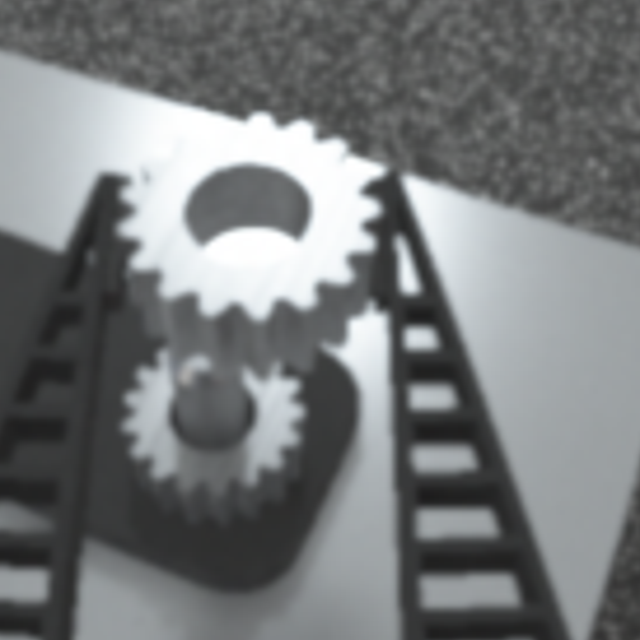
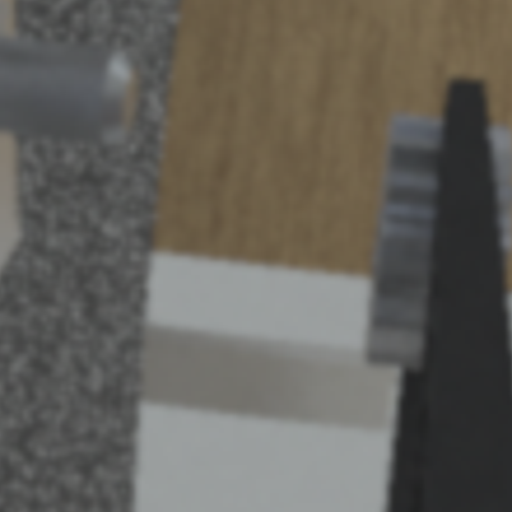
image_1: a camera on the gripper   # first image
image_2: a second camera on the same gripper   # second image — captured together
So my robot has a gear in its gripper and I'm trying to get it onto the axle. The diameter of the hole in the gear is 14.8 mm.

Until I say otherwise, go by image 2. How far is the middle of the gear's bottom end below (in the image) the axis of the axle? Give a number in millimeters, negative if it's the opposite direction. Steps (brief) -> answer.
Leading end at x=378, y=238, axle at x=130, y=99
Gap along the axis ≈ 30.5 mm
Pushed straight on, it lands at x=118, y=206
Its miss has a component of 107.7 px toward the bottom of the picture
Scale that way ≈ 8.67 px/mm
Offset = 107.7 / 8.67 = 12.4 mm
Answer: 12.4
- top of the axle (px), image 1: x=204, y=348
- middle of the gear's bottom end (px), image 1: x=252, y=279
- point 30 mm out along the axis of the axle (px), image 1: x=187, y=222
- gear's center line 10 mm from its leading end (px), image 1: x=249, y=228
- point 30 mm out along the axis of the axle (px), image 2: x=386, y=130
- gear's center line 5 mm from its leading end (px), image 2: x=421, y=243
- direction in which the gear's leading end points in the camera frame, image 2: [-0.99, -0.12, -0.12]
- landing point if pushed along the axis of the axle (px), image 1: x=260, y=402
